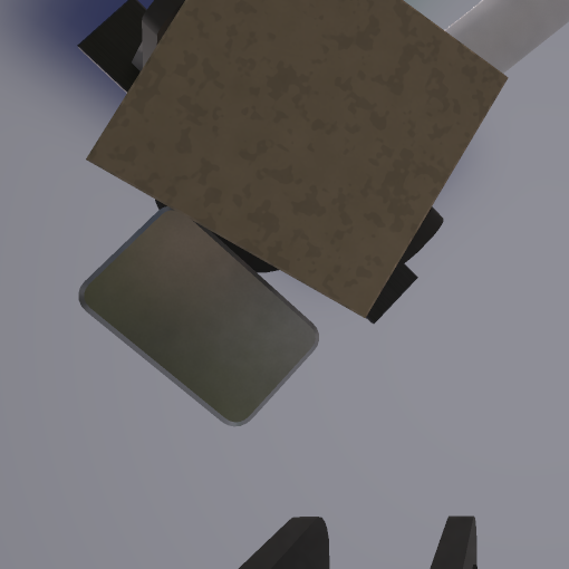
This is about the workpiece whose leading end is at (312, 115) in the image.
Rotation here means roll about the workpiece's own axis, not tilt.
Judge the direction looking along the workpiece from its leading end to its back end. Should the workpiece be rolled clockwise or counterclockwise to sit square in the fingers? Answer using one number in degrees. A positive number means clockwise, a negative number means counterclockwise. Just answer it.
+13.4
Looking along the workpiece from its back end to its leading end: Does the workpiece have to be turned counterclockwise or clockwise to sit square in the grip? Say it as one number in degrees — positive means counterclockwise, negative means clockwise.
+13.4
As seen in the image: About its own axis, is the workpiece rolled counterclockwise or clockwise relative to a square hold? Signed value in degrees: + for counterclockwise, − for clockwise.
+13.4
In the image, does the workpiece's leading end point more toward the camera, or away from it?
toward
